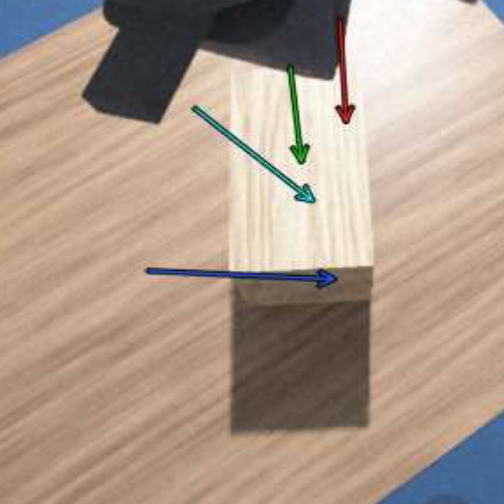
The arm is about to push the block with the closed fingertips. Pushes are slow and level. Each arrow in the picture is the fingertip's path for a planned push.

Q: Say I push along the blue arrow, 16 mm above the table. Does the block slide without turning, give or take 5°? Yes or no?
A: No
